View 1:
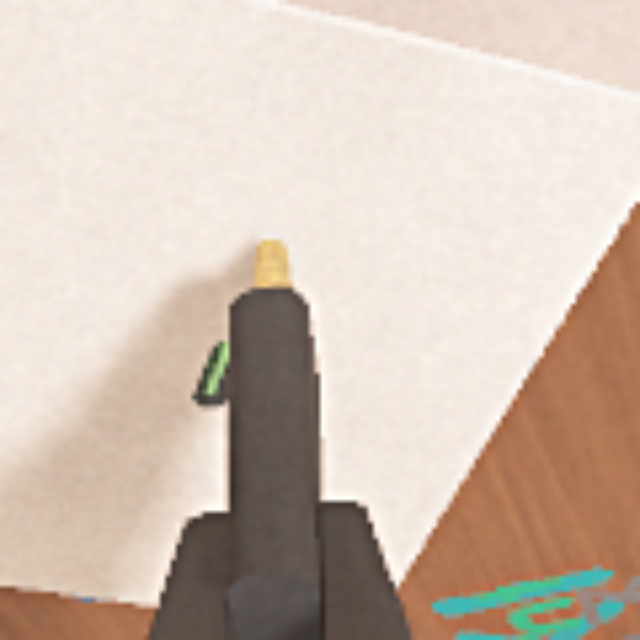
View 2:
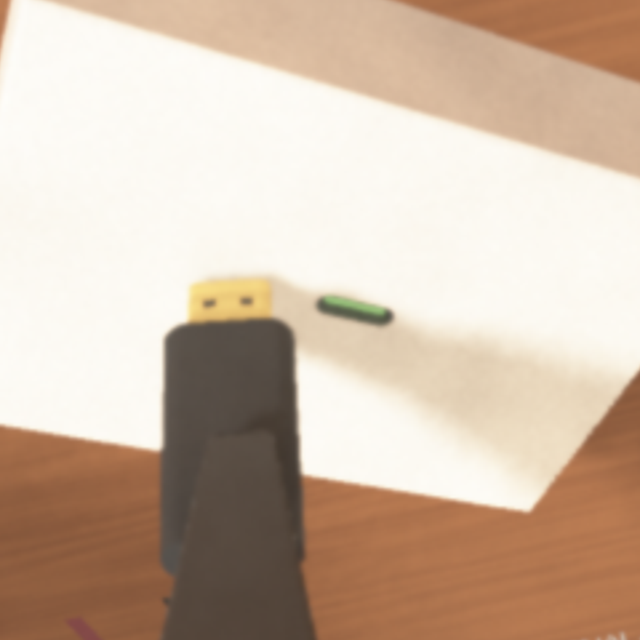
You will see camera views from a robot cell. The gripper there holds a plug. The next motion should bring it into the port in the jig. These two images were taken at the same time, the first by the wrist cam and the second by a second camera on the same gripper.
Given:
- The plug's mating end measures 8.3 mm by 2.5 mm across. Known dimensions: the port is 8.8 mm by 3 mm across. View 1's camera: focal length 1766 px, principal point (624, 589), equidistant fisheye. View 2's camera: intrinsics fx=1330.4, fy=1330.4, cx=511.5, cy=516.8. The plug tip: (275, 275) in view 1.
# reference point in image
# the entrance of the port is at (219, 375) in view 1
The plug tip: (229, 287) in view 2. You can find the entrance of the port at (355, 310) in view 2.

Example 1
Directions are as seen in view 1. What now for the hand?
Twist the plug 23.4° clockwise, as seen from its tail end. Shift the plug 4.5 mm left and 13.1 mm away from the camera. Then guide it straight in.
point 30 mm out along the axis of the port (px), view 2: (380, 543)
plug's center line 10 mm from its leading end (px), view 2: (230, 361)
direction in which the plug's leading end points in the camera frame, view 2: [-0.13, -0.82, 0.56]
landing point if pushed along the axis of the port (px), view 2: (229, 278)
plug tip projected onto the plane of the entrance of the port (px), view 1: (275, 263)
